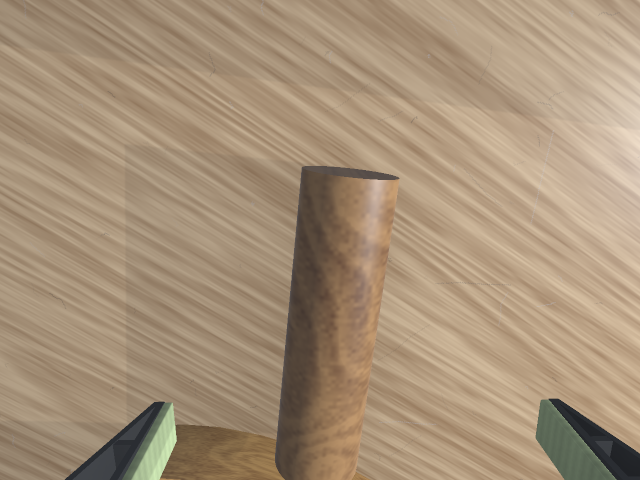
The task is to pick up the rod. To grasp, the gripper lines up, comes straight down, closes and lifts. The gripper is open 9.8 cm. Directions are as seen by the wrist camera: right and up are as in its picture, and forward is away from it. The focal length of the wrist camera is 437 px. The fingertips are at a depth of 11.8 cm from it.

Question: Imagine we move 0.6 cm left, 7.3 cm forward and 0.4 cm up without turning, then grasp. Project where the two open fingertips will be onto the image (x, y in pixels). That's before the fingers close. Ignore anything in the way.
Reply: (216, 342) and (439, 341)

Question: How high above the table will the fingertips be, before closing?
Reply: 1.7 cm

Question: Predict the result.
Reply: It's held firmly, and lifts cleanly.

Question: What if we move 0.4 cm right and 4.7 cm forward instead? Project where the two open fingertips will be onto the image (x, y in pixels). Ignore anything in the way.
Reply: (227, 369) and (486, 368)

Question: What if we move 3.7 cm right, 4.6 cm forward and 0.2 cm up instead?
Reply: (313, 365) and (574, 363)

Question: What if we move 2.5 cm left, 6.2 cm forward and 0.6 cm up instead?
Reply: (165, 343) and (403, 342)
